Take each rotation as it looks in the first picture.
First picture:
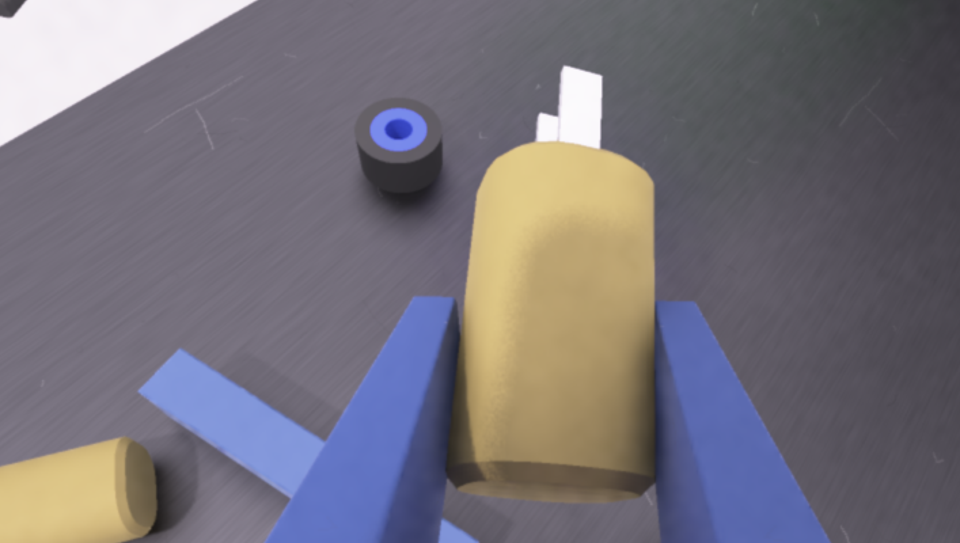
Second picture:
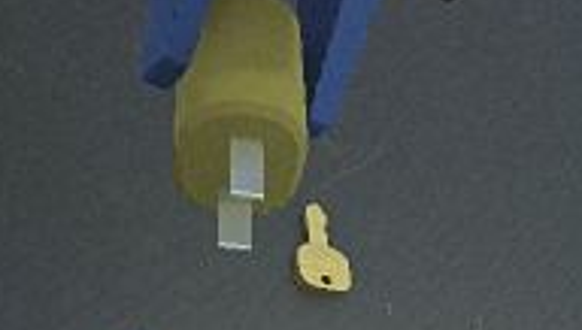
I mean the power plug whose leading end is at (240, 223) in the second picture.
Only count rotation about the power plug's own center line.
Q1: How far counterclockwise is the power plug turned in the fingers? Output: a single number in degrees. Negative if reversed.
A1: -18

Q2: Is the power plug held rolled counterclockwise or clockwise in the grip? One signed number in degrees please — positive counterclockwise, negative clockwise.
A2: -18

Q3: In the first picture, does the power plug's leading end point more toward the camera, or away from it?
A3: away
